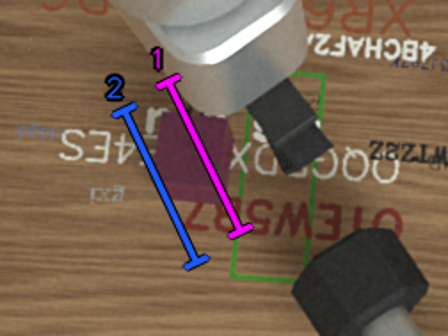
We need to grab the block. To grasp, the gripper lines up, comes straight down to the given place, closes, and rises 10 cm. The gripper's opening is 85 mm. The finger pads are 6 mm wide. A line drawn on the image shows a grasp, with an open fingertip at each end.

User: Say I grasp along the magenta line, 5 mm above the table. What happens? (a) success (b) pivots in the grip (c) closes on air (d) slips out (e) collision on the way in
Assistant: a
